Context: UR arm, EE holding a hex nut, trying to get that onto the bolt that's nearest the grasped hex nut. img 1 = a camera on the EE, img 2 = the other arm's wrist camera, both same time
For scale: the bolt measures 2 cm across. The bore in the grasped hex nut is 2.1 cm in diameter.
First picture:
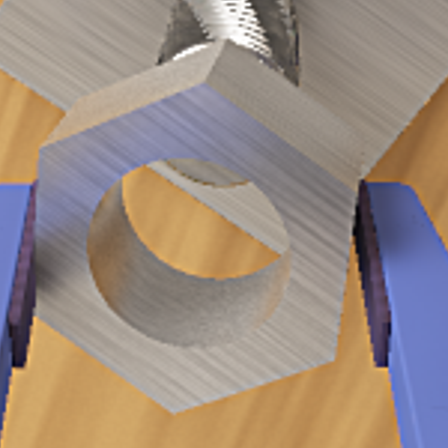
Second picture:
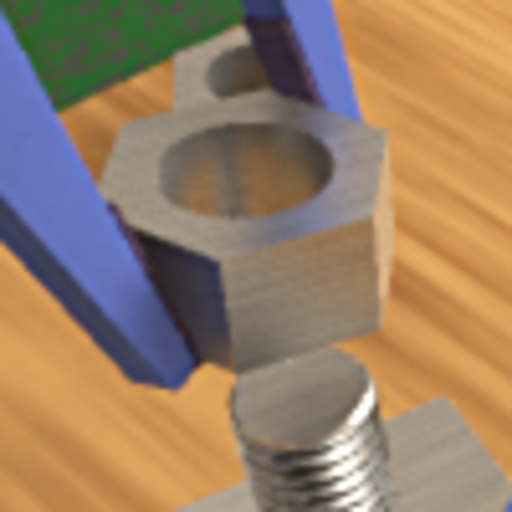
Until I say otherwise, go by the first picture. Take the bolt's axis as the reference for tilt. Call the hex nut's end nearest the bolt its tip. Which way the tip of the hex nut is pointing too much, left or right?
It points too much to the right.
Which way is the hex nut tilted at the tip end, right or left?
Right
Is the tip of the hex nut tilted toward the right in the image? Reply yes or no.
yes
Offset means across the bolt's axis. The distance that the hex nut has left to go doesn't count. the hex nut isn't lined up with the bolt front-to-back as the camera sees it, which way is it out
back, away from the camera
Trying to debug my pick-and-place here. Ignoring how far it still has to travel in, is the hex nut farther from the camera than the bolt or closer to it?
Farther
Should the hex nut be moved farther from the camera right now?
No
